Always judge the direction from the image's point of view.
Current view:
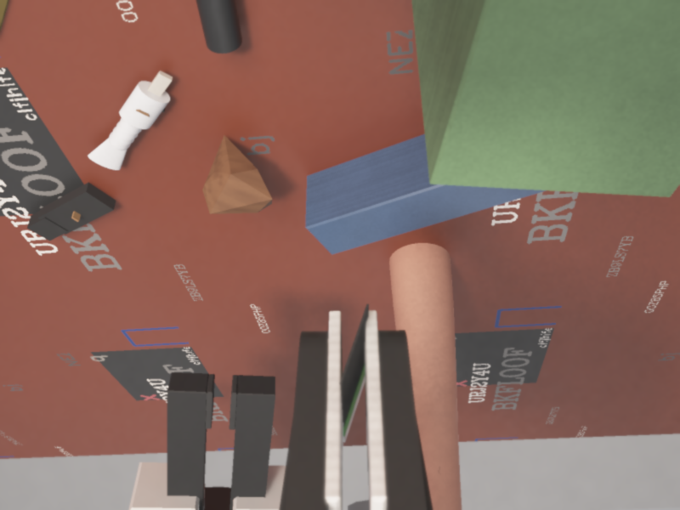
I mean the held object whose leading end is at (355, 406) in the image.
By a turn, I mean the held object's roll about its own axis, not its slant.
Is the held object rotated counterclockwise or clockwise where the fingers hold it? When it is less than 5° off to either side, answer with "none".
clockwise
